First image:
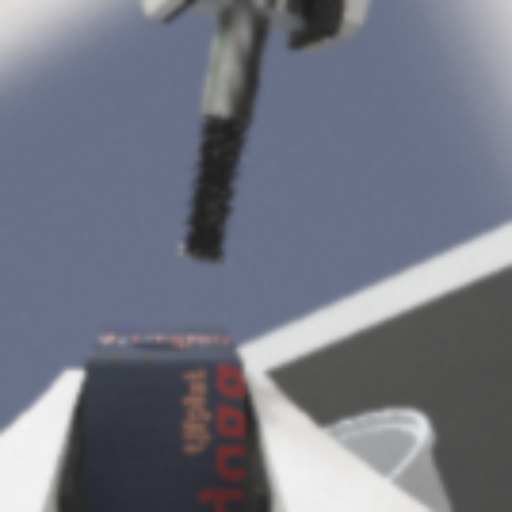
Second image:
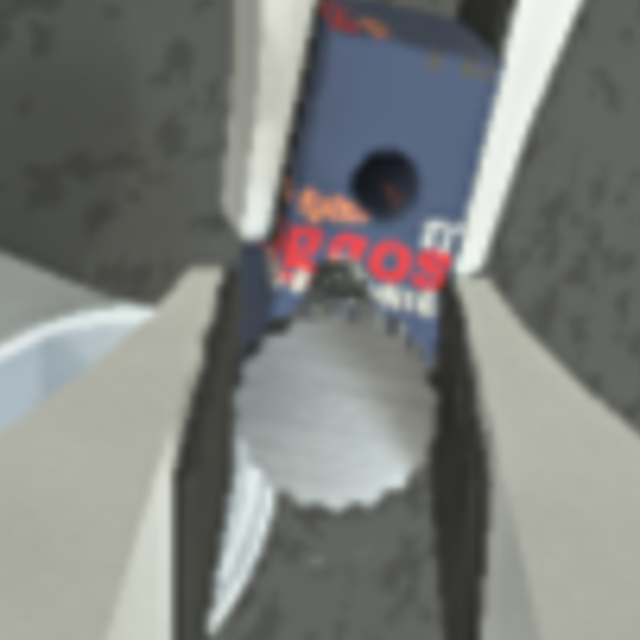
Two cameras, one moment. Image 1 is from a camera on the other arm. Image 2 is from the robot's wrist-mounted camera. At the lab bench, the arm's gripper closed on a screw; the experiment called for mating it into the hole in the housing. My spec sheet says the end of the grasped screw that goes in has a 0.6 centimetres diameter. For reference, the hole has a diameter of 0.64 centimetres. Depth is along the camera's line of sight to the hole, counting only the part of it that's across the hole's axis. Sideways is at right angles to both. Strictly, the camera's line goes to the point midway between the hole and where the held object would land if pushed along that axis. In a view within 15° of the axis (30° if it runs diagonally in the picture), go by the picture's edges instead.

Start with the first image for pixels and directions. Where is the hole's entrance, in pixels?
(166, 345)

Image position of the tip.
(201, 260)

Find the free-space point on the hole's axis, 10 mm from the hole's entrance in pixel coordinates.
(166, 252)

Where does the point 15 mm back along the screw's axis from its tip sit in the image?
(225, 125)

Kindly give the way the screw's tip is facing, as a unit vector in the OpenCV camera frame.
[-0.17, 0.96, 0.21]

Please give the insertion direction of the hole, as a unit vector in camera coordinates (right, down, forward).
[0.00, 0.98, 0.21]

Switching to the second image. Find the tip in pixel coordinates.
(339, 287)

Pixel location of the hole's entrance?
(385, 185)

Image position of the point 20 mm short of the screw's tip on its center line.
(337, 363)

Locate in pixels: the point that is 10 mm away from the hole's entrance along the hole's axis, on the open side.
(407, 217)

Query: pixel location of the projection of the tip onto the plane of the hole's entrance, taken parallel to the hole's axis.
(324, 256)

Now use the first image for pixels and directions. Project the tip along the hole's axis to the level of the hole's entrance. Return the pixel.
(200, 338)

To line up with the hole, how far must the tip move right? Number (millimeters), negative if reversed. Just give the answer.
-4

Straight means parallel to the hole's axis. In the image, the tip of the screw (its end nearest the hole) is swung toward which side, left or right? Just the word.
left

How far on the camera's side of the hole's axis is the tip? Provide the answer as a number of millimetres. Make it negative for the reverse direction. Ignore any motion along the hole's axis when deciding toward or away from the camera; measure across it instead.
-7

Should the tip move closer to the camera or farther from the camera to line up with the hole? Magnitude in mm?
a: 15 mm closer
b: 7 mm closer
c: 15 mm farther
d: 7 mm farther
b

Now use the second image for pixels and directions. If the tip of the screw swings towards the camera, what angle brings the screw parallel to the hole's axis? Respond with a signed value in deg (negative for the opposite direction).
+7

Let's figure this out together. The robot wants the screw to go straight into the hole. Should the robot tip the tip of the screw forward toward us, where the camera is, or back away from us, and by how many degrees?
Forward toward us, 7 degrees.
